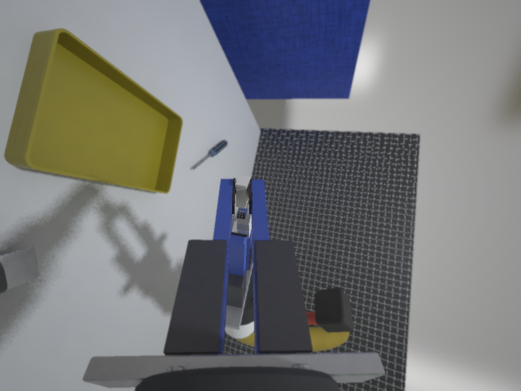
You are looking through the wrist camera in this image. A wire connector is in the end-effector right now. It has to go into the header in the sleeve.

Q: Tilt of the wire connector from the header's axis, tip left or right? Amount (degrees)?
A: 3° left
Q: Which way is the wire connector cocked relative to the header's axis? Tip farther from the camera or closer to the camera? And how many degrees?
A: 10° closer
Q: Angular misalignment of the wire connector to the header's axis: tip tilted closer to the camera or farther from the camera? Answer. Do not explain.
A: closer
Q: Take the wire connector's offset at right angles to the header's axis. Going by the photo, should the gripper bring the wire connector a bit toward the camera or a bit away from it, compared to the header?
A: A bit toward the camera, 2.1 mm.
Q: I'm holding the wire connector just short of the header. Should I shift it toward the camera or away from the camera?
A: I should shift it toward the camera.
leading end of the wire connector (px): [242, 203]
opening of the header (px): [241, 213]
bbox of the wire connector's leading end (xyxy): [236, 198, 248, 209]
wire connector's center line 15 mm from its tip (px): [242, 187]
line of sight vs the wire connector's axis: 44°
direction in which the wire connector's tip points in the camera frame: [-0.05, 0.72, 0.69]
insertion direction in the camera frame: [-0.01, 0.58, 0.81]
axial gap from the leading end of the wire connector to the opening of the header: 8.7 mm
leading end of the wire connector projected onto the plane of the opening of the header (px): [242, 210]
